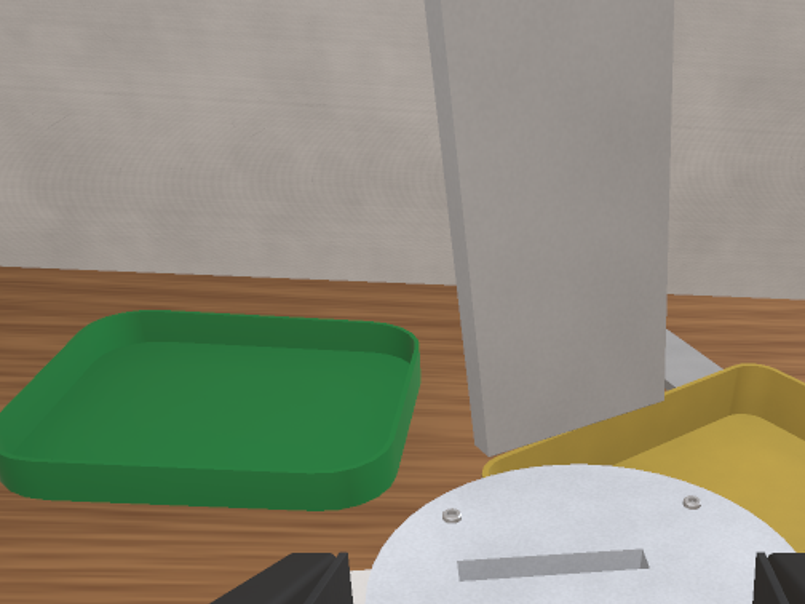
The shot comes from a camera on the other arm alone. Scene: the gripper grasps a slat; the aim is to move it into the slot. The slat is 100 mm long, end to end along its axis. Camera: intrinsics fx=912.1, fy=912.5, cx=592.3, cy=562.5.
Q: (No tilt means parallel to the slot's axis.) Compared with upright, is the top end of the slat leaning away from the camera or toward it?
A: away
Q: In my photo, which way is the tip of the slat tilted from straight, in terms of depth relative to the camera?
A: Toward the camera
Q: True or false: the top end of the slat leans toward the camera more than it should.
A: False
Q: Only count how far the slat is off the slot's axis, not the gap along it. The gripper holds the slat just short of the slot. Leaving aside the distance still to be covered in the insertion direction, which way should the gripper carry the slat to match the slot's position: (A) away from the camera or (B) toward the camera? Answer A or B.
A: B
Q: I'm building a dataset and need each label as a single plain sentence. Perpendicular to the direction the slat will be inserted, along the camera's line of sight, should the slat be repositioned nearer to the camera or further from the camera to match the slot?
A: It should be repositioned nearer to the camera.
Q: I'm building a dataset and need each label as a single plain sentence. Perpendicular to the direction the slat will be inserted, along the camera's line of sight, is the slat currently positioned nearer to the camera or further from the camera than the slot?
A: It is positioned further from the camera.
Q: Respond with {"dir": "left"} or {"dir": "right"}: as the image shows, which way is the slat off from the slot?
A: {"dir": "right"}
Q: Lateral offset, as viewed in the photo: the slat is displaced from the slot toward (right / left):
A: Right
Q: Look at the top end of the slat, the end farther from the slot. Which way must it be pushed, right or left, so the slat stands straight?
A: Right
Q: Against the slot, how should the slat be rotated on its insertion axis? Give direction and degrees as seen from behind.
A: Clockwise 22°
